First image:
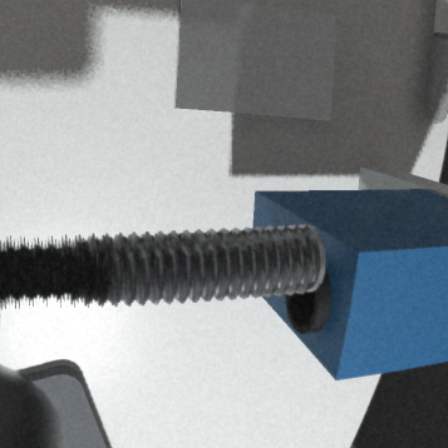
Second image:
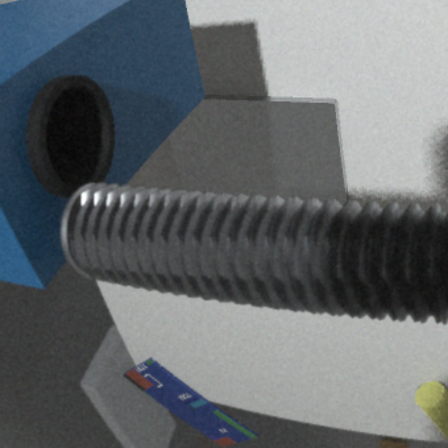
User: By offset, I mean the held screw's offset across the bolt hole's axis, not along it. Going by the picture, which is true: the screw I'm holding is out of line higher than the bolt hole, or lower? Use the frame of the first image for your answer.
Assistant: higher
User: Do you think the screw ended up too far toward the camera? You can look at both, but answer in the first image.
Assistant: Yes
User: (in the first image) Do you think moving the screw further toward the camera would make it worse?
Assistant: Yes
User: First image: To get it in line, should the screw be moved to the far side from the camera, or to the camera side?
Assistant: To the far side from the camera, 15.8 mm.
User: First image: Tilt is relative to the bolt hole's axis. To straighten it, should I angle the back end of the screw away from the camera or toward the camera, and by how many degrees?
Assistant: Away from the camera, 3 degrees
